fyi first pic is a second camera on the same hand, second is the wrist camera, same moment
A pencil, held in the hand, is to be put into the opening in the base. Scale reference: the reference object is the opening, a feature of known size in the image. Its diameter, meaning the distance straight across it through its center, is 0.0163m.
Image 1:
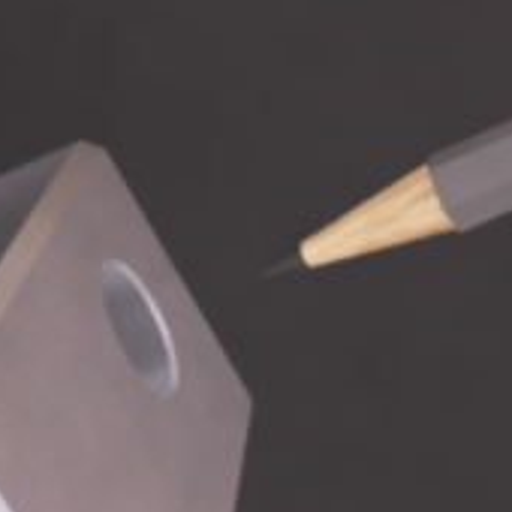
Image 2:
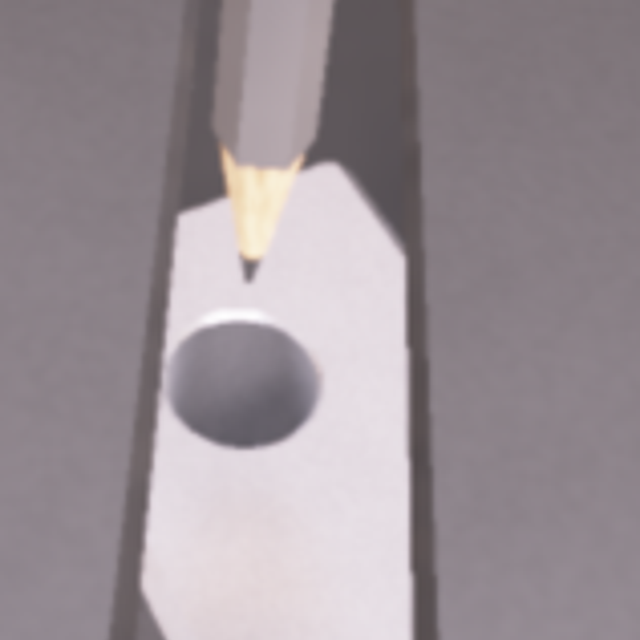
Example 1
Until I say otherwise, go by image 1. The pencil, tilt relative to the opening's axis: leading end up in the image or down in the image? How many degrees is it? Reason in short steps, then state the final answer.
Leading end at (261, 274)
30 mm back along its center line: (495, 172)
If it were straight, that would be at (495, 164)
The difference has a component of 6.2 px down in the image
At about 8.41 px/mm, that's 6.2 / 8.41 = 0.7 mm
Its tail end leans asin(0.7 / 30) = 1° that way, so its leading end points up in the image
Final answer: Up, 1 degree

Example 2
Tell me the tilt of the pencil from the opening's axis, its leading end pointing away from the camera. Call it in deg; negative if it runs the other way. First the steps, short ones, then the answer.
If it were straight, the pencil would be seen about 77° from end-on
It's seen about 70° from end-on
Its tail end leans 77 - 70 = 7° closer to the camera, so its leading end points farther from the camera
Final answer: 7
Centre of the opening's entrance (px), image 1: (140, 327)
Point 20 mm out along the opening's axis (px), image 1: (301, 251)
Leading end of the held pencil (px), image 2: (248, 280)
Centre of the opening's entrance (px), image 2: (241, 378)
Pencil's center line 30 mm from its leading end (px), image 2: (268, 88)
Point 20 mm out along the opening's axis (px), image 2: (245, 244)
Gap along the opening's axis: 14.8 mm
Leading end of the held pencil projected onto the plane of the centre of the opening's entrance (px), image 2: (245, 377)
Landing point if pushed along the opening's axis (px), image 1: (142, 330)

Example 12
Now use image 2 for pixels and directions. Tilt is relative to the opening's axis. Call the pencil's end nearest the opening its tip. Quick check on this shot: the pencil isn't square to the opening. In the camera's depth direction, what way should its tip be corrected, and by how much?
Toward the camera, 7°

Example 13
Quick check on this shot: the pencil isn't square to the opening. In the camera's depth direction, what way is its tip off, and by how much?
Away from the camera, 7°

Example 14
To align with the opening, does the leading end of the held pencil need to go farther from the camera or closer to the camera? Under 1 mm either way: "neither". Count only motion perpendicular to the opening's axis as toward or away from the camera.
neither
